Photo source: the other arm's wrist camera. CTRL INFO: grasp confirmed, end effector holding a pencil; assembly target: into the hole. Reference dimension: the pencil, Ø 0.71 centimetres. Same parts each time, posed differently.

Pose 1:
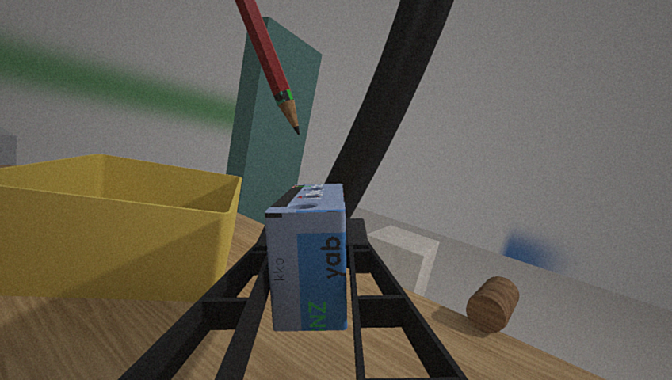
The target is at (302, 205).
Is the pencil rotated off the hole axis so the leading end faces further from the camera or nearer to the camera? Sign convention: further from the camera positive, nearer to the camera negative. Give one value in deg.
-5
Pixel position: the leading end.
(298, 134)
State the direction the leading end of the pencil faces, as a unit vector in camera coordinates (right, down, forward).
[0.36, 0.92, 0.13]

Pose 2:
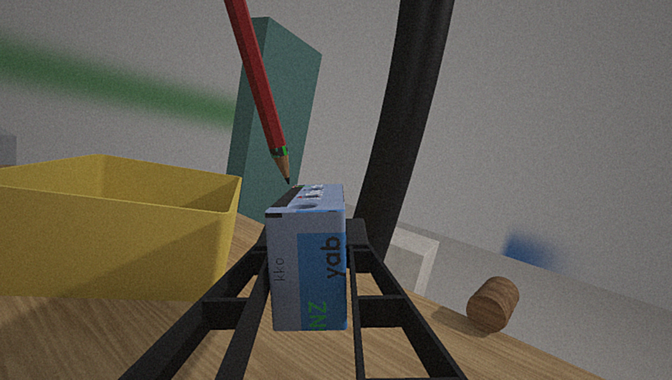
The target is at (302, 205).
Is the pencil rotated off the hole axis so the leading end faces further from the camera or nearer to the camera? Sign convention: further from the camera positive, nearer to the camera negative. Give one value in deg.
8
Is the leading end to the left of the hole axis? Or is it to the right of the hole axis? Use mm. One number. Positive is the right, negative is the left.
-5
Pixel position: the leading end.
(288, 184)
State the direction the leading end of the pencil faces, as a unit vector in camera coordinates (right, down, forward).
[0.22, 0.92, 0.33]

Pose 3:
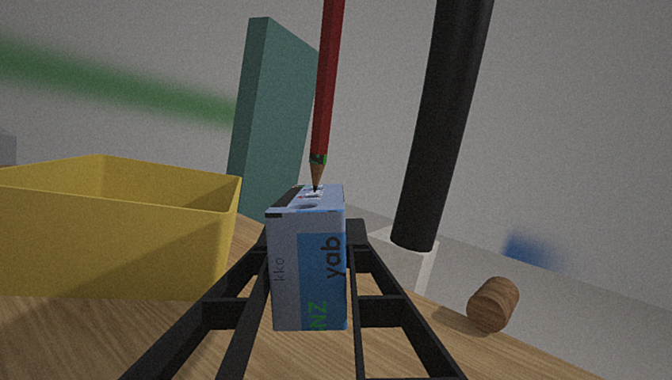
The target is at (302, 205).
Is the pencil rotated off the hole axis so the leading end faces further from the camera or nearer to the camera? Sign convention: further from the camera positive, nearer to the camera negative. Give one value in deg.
13
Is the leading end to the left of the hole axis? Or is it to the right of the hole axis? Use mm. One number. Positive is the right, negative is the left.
5
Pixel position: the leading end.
(314, 192)
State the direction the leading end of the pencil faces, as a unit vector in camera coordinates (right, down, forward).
[-0.13, 0.92, 0.38]

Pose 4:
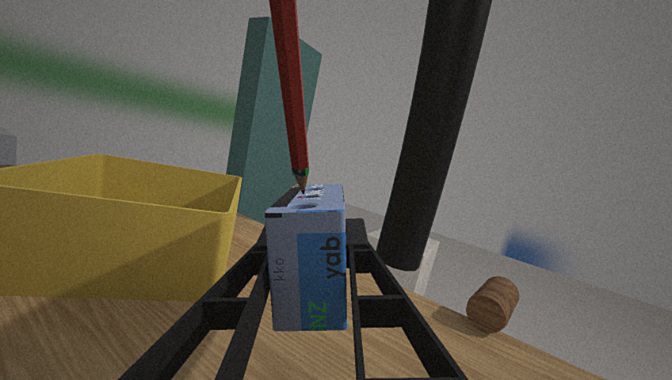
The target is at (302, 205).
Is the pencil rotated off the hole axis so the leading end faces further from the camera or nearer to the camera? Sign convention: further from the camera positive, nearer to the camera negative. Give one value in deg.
34
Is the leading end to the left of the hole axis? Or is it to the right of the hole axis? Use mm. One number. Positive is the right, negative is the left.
1
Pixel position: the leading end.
(303, 193)
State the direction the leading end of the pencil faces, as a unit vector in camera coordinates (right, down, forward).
[-0.01, 0.71, 0.70]
